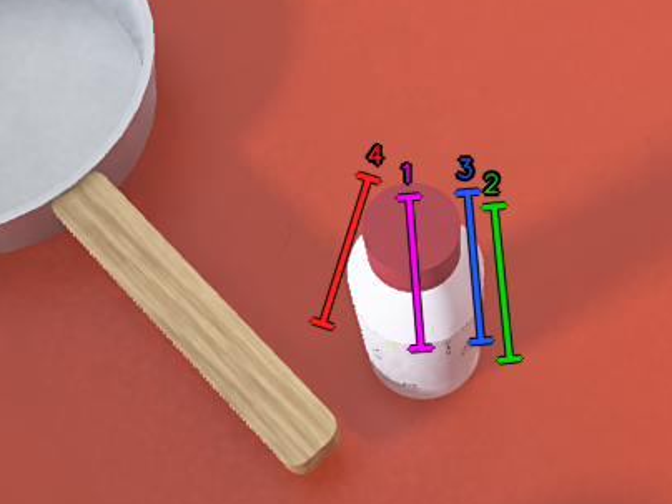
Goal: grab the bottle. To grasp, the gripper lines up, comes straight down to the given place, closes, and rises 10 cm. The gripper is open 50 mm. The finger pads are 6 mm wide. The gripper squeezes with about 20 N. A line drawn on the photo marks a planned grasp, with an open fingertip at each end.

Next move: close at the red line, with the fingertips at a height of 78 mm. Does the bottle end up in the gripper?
No
